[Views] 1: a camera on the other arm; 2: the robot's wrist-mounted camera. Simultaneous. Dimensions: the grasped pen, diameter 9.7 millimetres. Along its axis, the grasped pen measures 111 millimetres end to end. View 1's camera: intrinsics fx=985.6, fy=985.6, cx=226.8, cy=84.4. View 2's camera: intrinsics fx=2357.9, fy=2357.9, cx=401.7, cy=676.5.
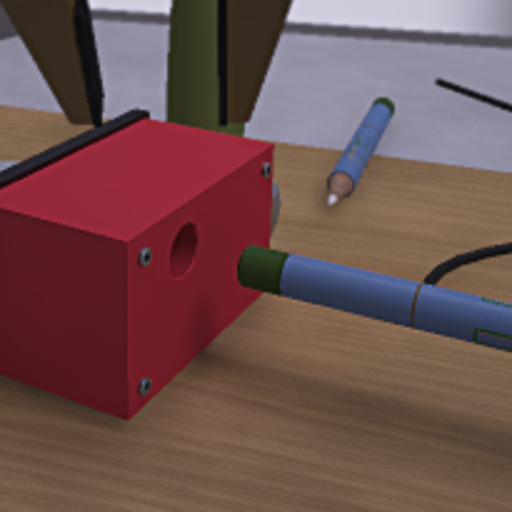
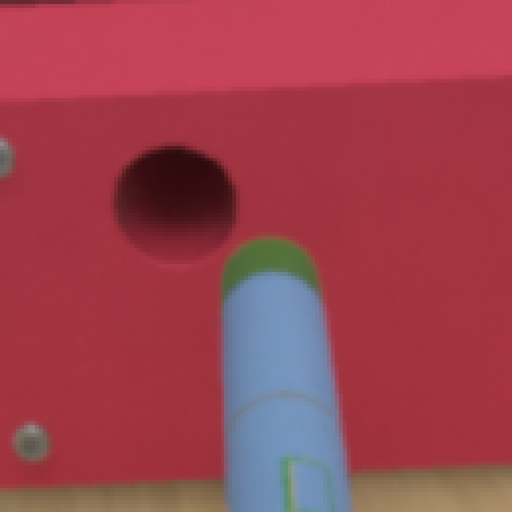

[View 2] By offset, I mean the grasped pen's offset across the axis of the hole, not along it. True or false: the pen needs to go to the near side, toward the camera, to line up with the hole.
True
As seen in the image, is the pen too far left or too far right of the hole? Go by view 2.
Too far right
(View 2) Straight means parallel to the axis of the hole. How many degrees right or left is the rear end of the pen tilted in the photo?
3° right.
